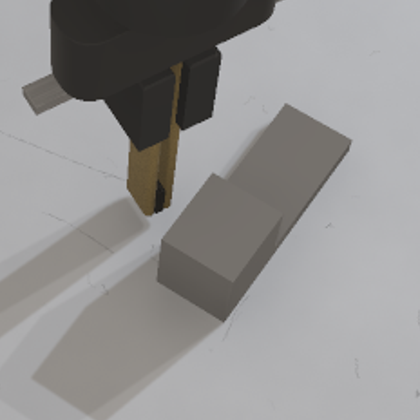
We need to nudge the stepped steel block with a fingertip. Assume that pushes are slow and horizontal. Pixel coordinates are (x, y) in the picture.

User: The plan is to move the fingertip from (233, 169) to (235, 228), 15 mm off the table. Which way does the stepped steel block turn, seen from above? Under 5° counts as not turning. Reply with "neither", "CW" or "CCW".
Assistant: neither
